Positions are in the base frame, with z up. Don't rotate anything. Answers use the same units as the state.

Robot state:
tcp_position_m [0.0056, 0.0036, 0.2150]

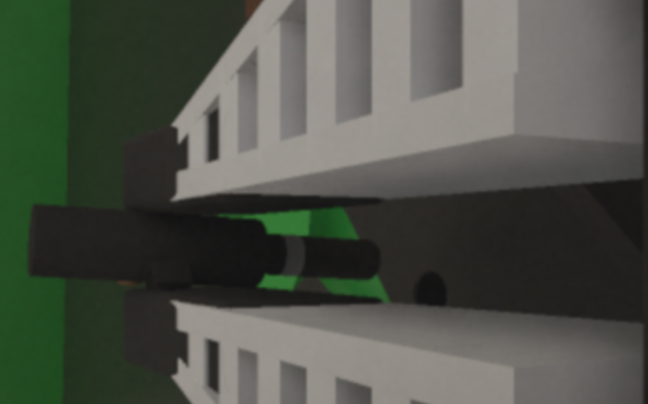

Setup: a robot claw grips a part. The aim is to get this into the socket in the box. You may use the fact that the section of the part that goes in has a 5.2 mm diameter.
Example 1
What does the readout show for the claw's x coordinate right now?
0.0056 m
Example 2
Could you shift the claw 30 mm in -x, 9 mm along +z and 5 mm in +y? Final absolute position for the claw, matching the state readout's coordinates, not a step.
[-0.0244, 0.0086, 0.2240]
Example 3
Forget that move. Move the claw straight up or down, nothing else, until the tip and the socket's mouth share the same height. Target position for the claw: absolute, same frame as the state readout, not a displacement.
[0.0056, 0.0036, 0.2070]
